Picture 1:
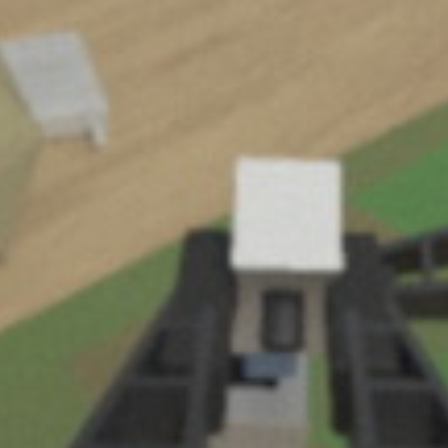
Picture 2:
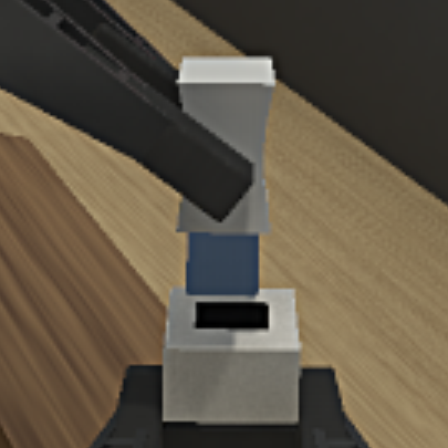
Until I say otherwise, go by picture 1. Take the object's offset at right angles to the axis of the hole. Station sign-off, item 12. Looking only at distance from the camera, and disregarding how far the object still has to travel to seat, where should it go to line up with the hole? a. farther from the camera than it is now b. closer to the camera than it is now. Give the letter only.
a
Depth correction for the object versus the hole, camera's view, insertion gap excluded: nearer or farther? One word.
farther
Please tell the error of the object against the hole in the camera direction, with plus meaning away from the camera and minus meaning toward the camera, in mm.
-1 mm
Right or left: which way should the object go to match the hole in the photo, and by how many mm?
Left, 2 mm
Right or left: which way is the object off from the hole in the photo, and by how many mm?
Right, 2 mm
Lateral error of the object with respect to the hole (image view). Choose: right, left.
Right
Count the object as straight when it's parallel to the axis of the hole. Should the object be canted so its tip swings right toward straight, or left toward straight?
Left
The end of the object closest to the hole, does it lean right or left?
It leans right.
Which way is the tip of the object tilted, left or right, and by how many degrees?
Right, 2 degrees
